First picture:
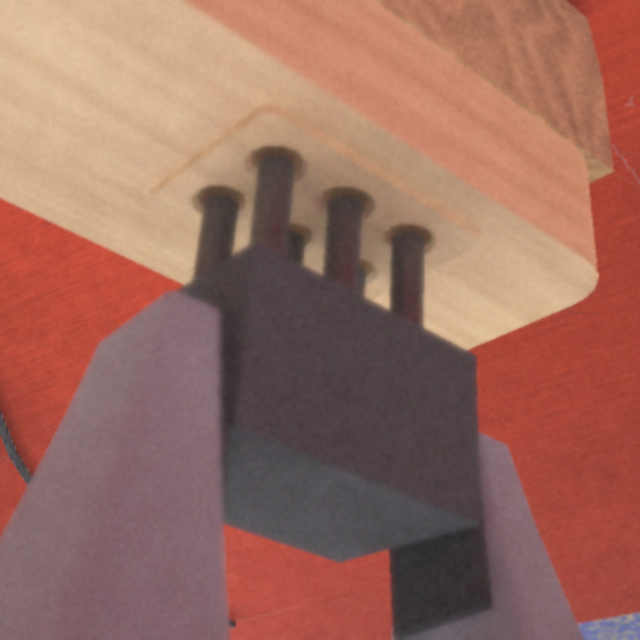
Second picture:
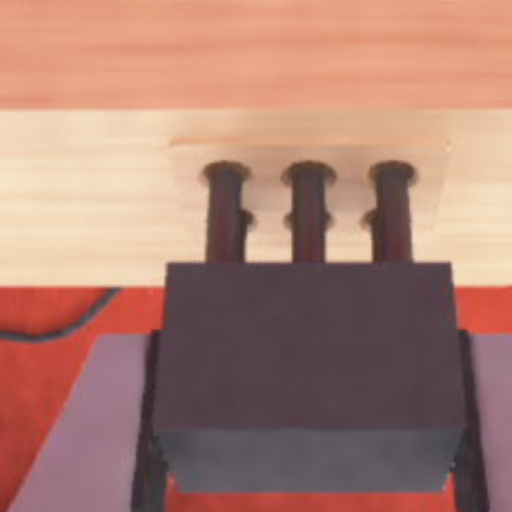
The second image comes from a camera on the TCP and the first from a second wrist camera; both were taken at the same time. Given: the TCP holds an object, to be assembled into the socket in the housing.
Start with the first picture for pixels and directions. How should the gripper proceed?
It's lined up and straight, so push it straight in.
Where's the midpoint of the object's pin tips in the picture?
(316, 223)
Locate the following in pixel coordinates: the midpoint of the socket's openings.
(316, 222)
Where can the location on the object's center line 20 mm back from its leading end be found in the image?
(306, 350)
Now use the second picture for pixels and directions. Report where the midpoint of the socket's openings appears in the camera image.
(308, 200)
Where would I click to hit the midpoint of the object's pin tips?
(308, 200)
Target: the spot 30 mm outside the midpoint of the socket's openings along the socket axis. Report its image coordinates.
(309, 386)
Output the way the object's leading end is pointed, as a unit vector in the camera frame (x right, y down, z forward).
[0.00, -0.84, 0.53]
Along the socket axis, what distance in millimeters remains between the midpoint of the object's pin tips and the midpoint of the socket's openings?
0.2 mm
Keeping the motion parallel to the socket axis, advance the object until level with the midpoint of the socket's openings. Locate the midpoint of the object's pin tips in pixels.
(308, 199)
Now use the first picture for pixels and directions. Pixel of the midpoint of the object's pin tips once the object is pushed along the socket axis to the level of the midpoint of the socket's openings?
(316, 222)
